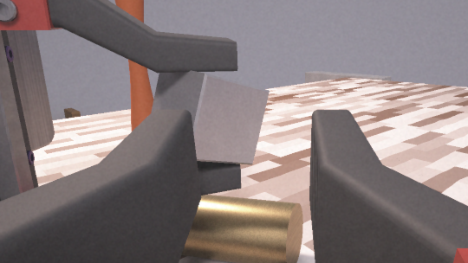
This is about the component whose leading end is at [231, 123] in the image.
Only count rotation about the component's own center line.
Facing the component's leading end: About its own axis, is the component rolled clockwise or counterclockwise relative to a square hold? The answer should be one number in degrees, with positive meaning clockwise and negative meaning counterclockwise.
17.8
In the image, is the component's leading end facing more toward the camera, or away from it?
Toward
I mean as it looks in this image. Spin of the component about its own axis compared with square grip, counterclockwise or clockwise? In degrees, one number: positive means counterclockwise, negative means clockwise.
-17.8
